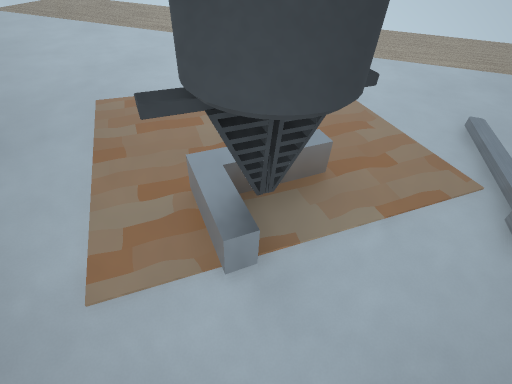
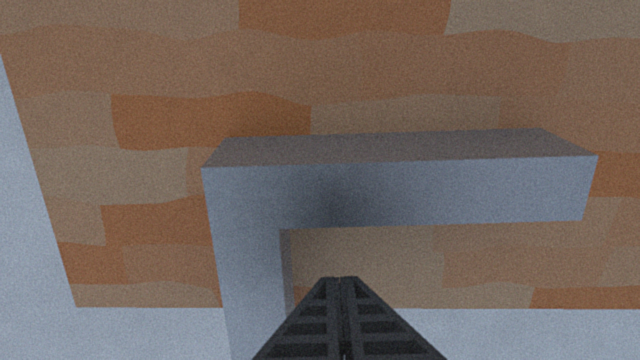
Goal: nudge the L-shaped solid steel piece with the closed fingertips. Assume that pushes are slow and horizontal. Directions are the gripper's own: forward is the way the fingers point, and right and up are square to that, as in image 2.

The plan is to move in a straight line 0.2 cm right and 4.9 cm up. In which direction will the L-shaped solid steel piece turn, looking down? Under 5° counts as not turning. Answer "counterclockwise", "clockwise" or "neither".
neither
